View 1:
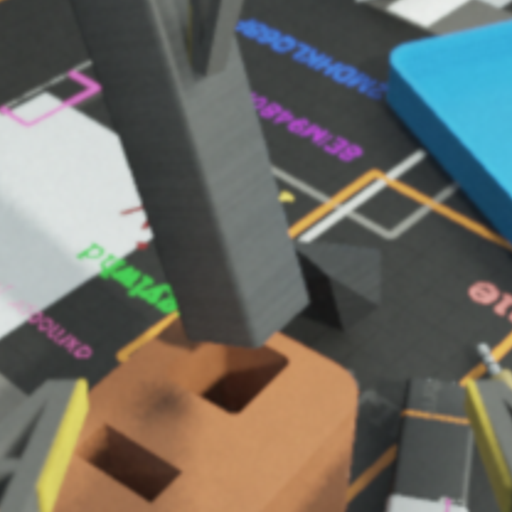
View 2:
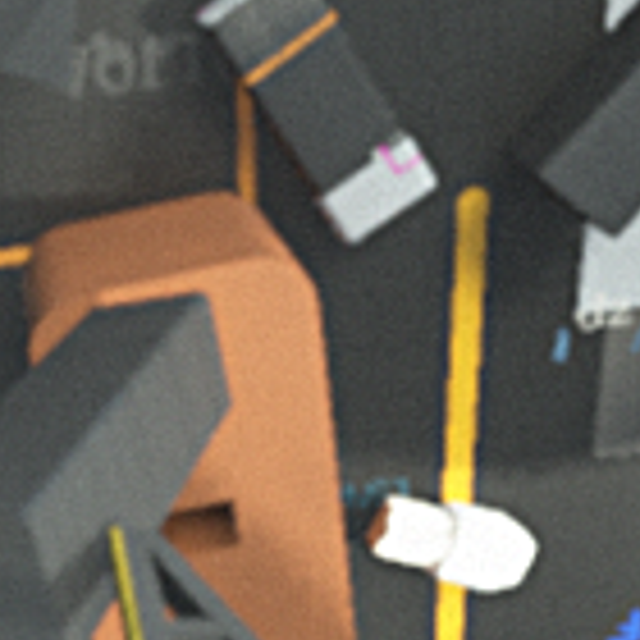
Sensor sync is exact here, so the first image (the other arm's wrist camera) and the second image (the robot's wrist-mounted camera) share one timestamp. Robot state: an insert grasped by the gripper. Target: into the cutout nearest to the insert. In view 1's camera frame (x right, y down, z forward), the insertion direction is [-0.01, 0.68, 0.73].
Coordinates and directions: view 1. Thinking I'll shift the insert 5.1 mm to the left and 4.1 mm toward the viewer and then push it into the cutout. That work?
Not yet. Swing the insert's rear end 15° to the right and 18° toward the viewer, pivoting on its tip. Turn it 4° clockwise, as seen from its rear end. Then make that move, and guide it straight in.
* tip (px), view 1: x=247, y=319
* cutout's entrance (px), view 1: x=227, y=366
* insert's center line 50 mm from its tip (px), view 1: x=185, y=119
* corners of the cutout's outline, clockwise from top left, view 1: x=159, y=373, x=219, y=319, x=294, y=359, x=235, y=418
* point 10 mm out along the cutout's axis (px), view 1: x=226, y=338
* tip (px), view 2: x=159, y=359
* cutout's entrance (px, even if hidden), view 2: x=148, y=368
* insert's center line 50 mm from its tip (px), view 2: x=61, y=484
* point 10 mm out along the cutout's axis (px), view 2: x=155, y=390
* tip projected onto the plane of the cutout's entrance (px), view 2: x=151, y=335
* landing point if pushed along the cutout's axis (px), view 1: x=248, y=354
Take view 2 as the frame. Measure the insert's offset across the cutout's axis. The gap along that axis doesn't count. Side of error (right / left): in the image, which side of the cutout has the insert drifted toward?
Right
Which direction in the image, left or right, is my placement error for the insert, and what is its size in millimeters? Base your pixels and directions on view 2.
Right, 2.3 mm
